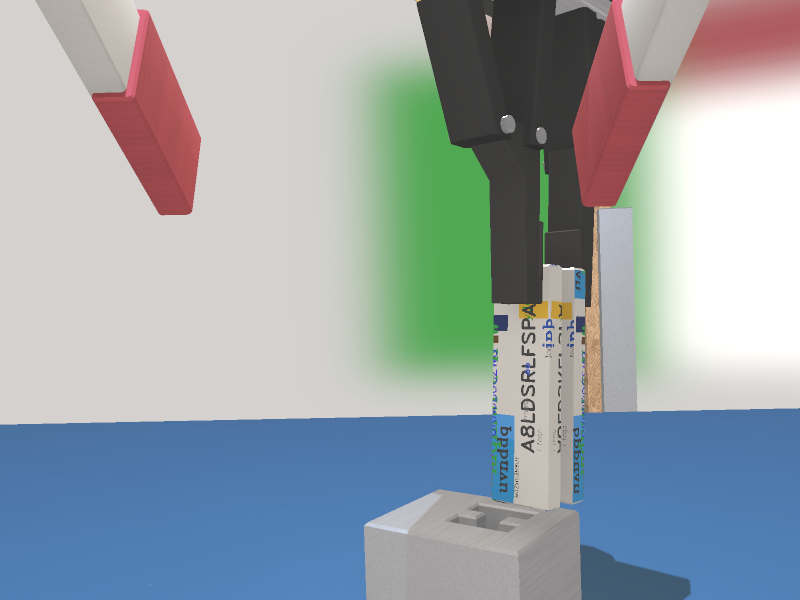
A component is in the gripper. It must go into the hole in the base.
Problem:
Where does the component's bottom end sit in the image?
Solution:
x=537, y=501
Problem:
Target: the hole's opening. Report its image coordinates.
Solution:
x=492, y=516
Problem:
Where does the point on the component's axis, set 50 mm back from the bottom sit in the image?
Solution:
x=539, y=332
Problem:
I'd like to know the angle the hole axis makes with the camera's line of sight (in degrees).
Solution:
72°
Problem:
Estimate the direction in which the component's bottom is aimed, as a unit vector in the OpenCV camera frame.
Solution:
[-0.02, 1.00, -0.04]
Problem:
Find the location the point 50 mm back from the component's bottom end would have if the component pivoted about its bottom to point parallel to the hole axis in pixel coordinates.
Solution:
x=532, y=332
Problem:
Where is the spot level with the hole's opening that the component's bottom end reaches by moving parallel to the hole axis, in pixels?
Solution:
x=538, y=523
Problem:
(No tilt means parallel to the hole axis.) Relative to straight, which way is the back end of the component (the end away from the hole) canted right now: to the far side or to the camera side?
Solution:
Far side
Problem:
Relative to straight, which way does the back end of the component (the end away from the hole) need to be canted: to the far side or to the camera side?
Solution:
Camera side
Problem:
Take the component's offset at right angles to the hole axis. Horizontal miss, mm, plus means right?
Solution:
13.7 mm
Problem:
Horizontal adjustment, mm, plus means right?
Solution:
-13.7 mm
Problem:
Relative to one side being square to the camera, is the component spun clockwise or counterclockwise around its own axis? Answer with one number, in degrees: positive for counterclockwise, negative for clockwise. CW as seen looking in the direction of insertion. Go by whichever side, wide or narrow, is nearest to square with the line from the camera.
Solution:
-33
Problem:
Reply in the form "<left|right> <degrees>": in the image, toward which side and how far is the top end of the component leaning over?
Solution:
right 2
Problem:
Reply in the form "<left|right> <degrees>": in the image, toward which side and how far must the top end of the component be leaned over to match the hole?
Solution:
left 2
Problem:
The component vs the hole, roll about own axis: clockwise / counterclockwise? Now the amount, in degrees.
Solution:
Clockwise, 9°
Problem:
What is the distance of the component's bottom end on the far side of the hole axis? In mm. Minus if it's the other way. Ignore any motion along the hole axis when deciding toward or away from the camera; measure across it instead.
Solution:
-5.8
